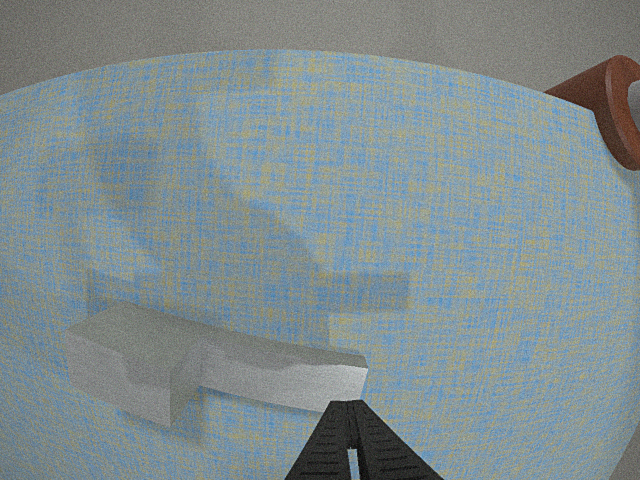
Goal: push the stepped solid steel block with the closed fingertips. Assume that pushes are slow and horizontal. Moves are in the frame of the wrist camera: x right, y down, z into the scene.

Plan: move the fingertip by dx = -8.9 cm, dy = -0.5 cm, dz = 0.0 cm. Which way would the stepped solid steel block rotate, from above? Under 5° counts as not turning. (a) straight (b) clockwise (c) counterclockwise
a

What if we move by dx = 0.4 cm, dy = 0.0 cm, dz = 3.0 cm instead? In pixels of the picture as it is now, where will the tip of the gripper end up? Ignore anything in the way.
[349, 378]

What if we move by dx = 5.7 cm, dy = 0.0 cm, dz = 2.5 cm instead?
[447, 374]

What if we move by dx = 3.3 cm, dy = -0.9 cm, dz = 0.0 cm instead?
[420, 383]
